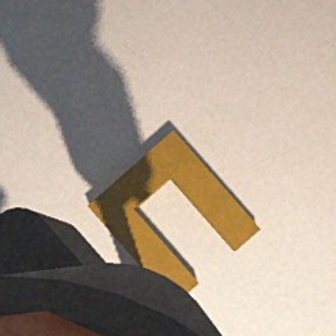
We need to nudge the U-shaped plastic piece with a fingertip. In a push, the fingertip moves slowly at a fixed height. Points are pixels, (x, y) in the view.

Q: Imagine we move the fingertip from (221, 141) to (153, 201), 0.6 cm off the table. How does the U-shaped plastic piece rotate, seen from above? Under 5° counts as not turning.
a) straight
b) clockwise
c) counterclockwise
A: c
